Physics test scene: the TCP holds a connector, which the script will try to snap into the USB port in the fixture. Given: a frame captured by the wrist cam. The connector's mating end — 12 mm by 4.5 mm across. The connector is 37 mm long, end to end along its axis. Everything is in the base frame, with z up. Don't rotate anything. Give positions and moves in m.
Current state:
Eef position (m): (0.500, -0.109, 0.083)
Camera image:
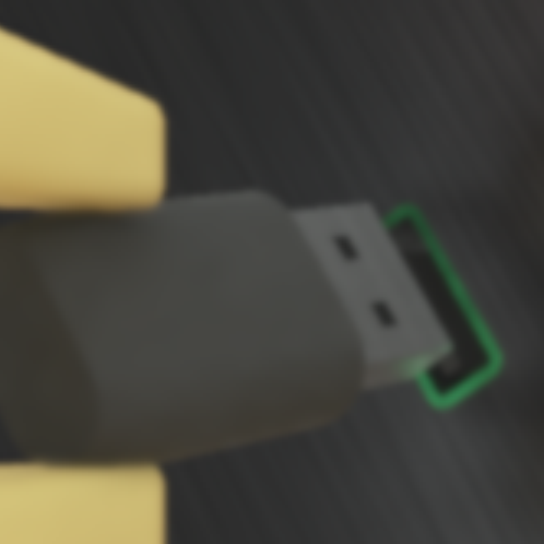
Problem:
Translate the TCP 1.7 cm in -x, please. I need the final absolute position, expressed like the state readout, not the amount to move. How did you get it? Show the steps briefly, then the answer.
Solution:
Now at (0.500, -0.109, 0.083)
Move by (-0.017, 0.000, 0.000)
x: 0.500 - 0.017 = 0.483
y: -0.109 + 0.000 = -0.109
z: 0.083 + 0.000 = 0.083
Final answer: (0.483, -0.109, 0.083)
